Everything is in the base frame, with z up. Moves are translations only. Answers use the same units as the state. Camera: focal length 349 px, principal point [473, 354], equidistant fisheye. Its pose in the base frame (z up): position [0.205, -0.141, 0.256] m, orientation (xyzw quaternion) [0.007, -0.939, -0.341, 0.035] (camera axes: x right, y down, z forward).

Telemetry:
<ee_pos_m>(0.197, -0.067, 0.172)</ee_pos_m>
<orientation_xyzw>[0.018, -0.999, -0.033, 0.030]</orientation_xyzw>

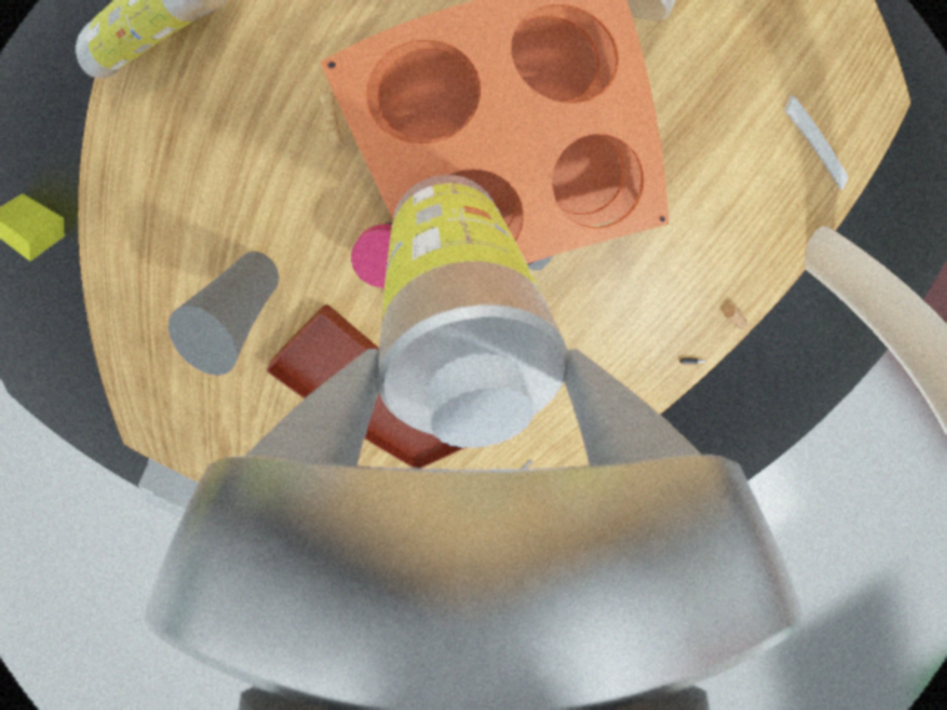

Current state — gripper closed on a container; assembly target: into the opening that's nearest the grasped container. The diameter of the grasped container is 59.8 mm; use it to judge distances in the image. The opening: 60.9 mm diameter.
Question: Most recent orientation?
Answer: [0.018, -0.999, -0.033, 0.030]
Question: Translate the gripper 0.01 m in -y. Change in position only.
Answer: (0.000, -0.010, 0.000)
